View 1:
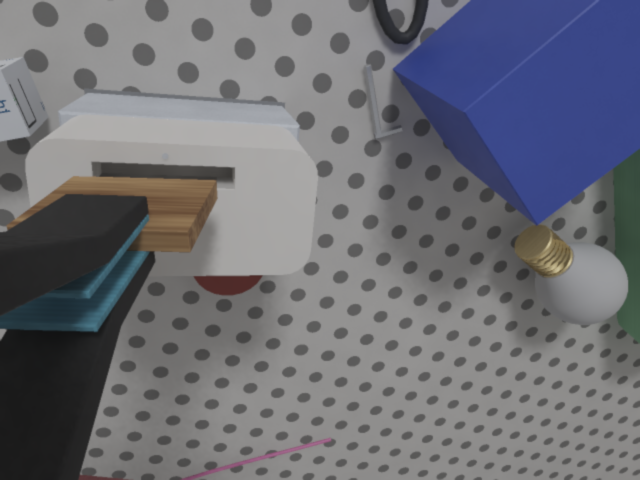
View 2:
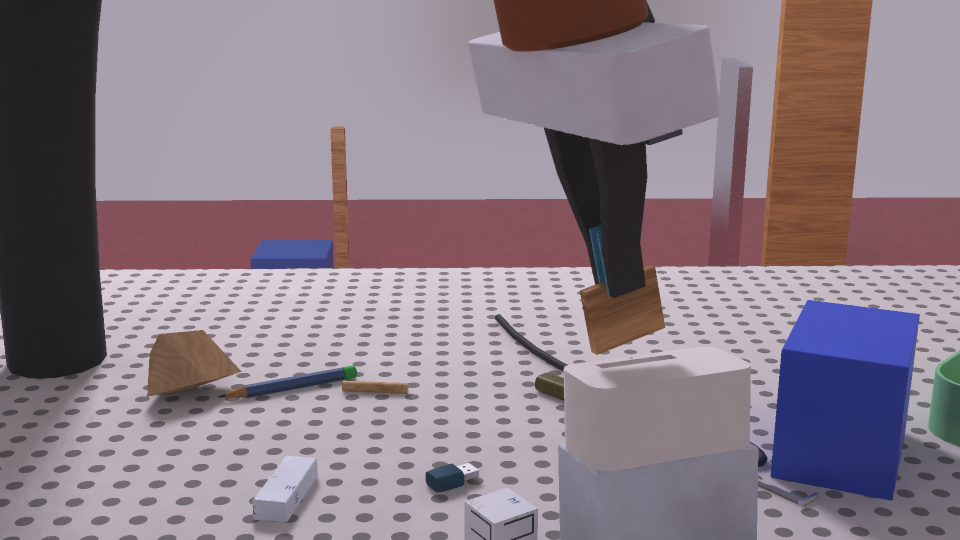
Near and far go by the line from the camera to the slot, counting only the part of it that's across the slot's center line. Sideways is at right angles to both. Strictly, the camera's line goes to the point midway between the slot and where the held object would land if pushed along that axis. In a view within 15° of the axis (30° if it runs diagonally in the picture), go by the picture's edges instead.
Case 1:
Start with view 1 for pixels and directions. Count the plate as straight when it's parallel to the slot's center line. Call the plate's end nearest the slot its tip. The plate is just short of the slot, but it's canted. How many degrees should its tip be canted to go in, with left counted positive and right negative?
+10°
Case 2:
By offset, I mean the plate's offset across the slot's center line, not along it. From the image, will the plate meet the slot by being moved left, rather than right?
No
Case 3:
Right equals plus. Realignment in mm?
5 mm
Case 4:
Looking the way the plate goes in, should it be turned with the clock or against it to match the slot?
With it
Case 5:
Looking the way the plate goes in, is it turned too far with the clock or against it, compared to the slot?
Against it
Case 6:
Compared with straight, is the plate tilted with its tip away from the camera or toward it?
It's tilted with its tip toward the camera.
